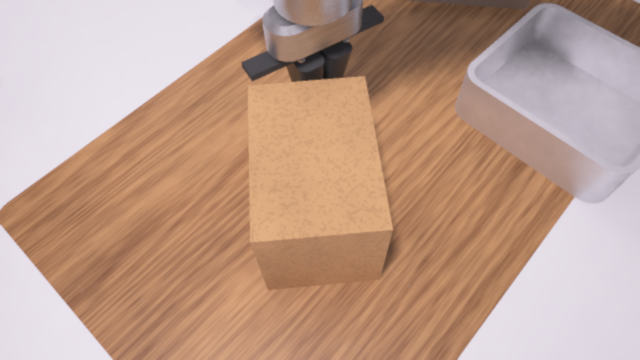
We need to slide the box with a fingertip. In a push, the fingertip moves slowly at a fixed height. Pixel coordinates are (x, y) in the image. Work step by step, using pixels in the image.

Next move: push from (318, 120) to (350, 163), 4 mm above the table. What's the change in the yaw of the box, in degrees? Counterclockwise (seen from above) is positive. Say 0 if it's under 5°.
Center of mass: (315, 185)
Looking along the push, its line passes 44 mm left of the center of mass.
Pushing on the left turns it clockwise.
Answer: -21
